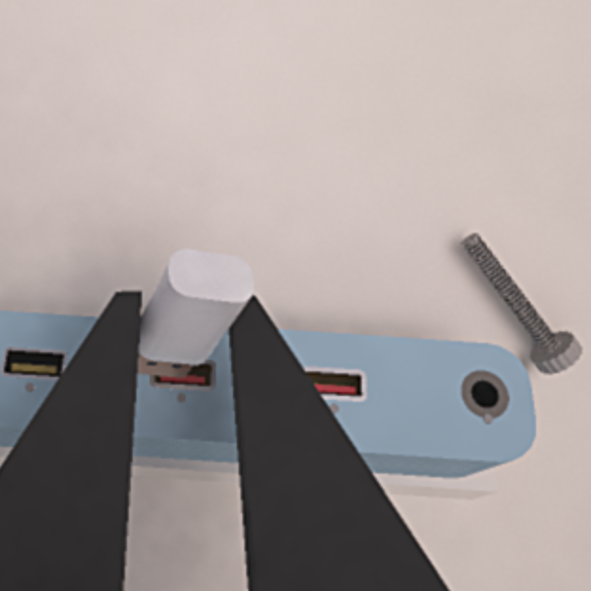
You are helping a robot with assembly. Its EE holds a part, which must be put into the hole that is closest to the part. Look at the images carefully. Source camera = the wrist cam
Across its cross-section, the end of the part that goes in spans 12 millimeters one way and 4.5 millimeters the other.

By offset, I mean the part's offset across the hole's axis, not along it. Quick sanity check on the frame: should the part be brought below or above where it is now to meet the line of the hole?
Below
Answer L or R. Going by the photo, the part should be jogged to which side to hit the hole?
R
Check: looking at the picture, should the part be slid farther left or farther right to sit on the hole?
Farther right
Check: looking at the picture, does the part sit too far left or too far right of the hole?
Too far left
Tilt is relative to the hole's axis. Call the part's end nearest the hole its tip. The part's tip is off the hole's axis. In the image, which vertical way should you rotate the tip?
Up
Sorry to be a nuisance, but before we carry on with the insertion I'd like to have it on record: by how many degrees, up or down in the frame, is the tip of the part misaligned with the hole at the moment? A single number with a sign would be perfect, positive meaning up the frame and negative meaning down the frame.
-10.6°
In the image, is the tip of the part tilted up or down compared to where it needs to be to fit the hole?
down
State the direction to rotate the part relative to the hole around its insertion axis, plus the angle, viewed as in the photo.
clockwise, 3.4°
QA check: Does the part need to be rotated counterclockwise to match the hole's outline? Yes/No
No
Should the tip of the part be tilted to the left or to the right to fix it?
The tip should be tilted to the right.
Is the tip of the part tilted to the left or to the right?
The tip is tilted to the left.
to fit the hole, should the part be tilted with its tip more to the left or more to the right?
right
